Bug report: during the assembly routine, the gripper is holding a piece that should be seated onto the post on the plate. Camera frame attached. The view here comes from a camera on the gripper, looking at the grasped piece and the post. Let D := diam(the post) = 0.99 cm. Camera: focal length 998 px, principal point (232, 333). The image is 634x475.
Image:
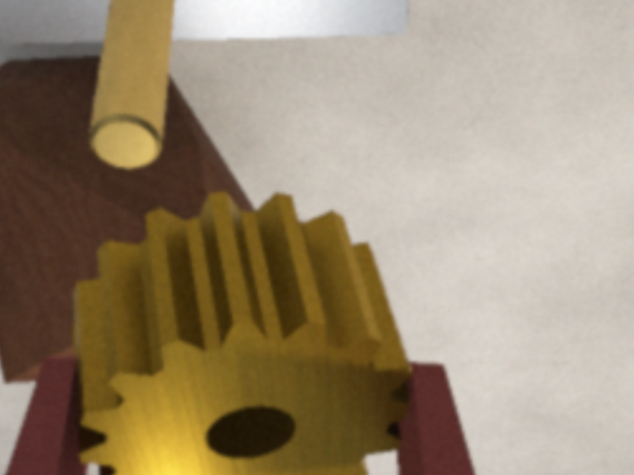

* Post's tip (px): (125, 145)
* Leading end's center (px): (227, 307)
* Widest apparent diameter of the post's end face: 62 px
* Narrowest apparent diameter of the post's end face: 44 px
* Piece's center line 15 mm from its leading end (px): (245, 403)
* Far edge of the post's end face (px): (124, 167)
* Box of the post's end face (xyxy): [94, 122, 155, 167]
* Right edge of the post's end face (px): (155, 148)
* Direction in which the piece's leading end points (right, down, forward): [-0.14, -0.76, 0.64]
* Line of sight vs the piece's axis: 49 degrees
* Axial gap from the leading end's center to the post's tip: 23.7 mm
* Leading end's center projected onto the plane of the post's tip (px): (231, 172)
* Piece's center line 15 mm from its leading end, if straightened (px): (224, 409)
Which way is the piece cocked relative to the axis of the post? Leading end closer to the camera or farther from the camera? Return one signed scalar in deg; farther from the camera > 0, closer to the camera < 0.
5
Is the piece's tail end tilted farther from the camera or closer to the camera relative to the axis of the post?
Closer
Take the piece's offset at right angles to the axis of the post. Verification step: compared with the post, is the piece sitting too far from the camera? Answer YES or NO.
YES
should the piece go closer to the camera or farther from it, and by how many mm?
closer to the camera, 3.4 mm
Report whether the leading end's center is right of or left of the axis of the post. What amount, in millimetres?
Right, 15.0 mm
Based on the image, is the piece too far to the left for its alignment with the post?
No
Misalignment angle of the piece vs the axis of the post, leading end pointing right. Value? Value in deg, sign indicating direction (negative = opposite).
-9
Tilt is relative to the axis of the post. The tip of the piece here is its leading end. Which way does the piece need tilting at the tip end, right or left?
Right
